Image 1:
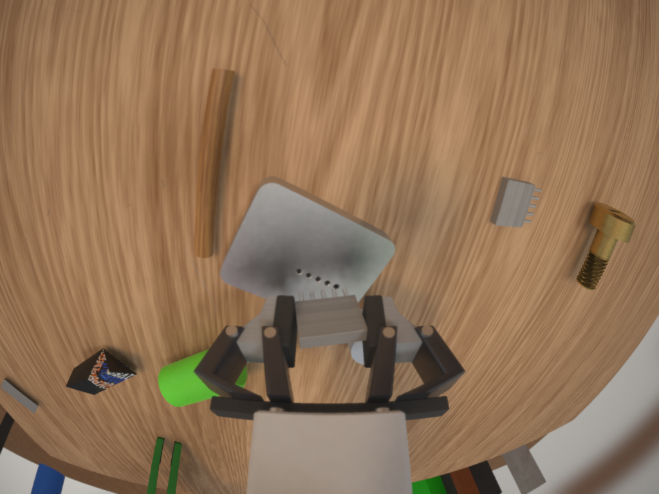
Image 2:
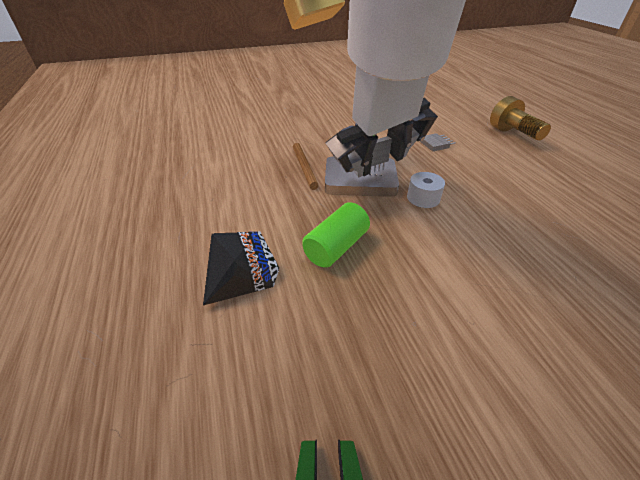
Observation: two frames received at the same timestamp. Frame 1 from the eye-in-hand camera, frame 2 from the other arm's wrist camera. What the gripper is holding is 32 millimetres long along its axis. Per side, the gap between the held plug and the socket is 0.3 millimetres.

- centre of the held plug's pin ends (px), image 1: [322, 291]
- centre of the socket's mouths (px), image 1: [318, 279]
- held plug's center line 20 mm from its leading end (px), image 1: [329, 319]
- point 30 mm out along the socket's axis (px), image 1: [327, 323]
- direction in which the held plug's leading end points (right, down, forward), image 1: [-0.15, -0.47, 0.87]
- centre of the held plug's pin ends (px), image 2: [374, 172]
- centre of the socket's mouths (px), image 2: [370, 174]
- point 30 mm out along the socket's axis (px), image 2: [373, 145]
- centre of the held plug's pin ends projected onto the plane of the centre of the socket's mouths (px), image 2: [373, 176]
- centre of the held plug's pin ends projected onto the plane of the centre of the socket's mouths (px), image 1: [321, 285]
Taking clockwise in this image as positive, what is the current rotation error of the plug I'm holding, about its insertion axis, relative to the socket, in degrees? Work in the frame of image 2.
-32.0°
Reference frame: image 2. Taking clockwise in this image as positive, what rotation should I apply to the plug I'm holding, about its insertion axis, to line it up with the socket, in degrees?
+32.0°
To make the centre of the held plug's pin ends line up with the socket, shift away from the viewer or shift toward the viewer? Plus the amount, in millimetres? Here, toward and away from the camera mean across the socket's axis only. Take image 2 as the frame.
away, 2 mm
